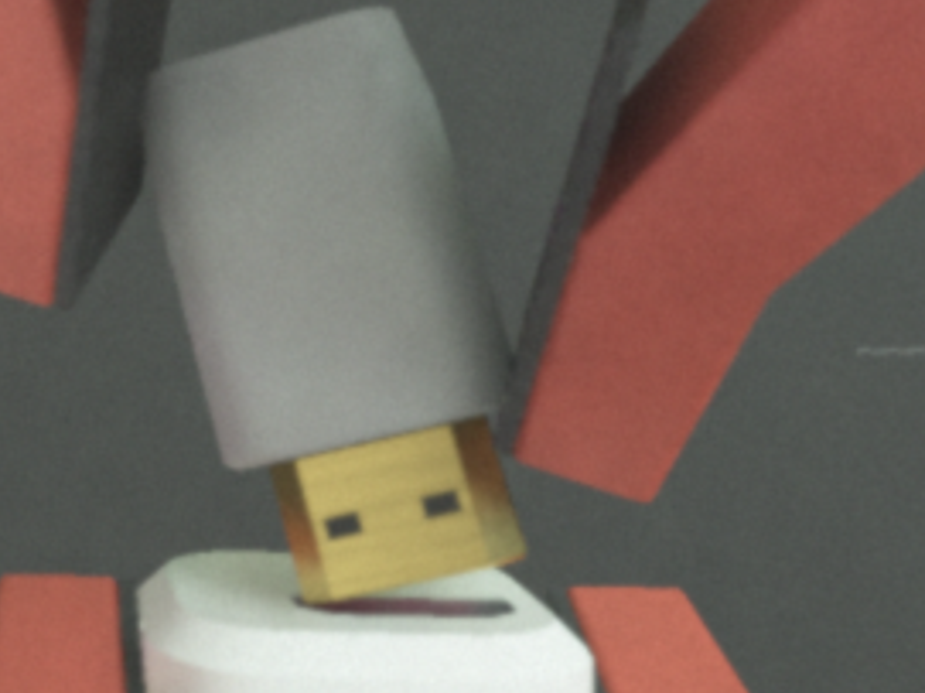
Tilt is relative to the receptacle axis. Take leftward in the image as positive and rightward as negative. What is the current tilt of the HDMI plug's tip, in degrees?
-16.3°
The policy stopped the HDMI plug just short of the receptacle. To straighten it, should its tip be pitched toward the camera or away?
Its tip should be pitched away from the camera.
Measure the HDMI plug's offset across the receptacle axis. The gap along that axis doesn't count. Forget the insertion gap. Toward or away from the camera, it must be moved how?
Away from the camera
